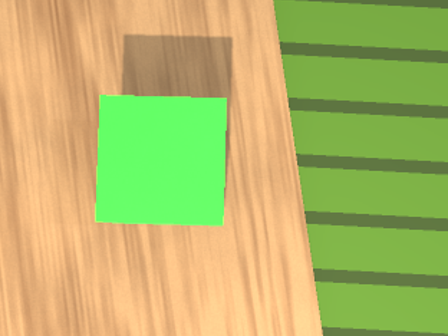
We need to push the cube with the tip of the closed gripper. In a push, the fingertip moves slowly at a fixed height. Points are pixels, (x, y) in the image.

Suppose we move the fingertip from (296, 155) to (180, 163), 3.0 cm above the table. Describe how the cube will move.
It slides along with almost no turn.
